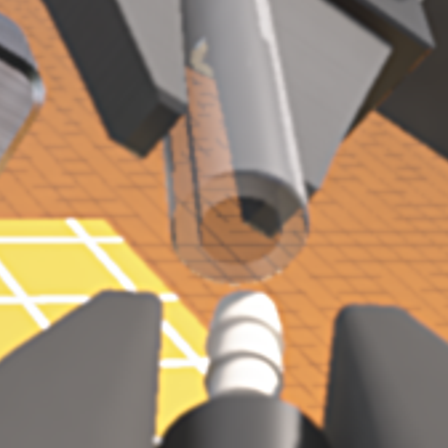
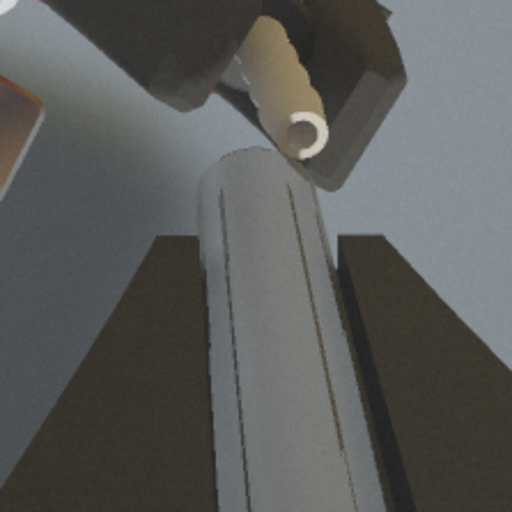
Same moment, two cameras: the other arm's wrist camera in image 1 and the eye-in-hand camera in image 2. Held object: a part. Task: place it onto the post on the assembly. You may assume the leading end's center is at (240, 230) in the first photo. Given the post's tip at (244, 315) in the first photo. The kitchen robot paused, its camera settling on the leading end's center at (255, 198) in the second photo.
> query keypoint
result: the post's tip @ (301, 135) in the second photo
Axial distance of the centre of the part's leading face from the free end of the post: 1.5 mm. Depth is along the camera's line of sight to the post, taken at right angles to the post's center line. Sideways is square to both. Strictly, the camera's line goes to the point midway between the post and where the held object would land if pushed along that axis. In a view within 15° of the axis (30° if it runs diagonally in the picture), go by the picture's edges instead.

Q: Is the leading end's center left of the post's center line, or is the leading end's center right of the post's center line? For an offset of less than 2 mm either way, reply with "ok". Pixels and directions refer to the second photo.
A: left
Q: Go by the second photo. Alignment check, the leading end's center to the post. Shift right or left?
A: right
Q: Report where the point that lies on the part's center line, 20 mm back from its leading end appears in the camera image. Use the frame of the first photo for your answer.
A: (220, 92)
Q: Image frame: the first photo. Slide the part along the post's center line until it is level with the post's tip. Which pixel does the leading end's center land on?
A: (240, 241)
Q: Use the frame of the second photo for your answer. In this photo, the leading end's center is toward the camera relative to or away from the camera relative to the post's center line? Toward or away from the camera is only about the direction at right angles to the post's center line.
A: away
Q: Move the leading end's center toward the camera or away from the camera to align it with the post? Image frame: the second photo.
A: toward
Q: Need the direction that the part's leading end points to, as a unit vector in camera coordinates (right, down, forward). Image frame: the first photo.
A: [0.02, 0.67, -0.74]
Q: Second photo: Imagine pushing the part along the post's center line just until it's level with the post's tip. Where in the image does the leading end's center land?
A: (252, 188)
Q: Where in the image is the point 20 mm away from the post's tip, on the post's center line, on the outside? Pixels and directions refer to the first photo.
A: (245, 185)
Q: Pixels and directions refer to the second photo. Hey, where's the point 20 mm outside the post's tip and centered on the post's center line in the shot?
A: (375, 296)
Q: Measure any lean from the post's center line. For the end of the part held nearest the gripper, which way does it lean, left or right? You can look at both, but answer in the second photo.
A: left
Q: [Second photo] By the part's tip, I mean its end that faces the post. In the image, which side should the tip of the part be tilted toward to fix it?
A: Left
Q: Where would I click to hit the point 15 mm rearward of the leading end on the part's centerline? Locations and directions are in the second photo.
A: (274, 326)
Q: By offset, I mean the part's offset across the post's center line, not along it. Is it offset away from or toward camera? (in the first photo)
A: Toward
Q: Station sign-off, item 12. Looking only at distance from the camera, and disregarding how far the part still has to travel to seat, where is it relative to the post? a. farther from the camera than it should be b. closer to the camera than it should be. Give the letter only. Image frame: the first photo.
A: b
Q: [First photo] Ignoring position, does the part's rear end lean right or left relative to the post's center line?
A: left
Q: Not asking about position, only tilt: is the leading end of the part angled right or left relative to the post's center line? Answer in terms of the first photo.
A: right
